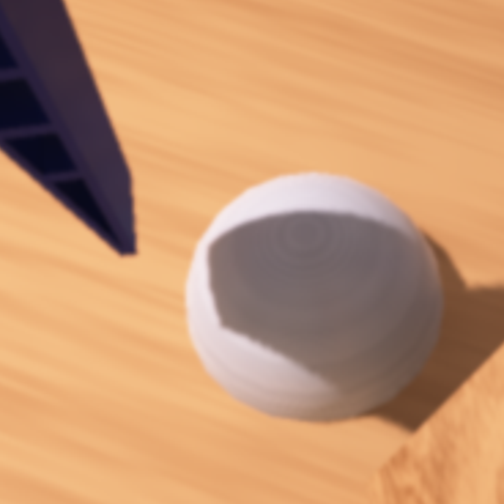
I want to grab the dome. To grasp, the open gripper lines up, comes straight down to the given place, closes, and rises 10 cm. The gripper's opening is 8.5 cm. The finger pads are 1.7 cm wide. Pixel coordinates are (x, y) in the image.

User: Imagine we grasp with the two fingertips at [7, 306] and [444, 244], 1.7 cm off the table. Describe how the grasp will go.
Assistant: It slips out of the fingers as they lift.
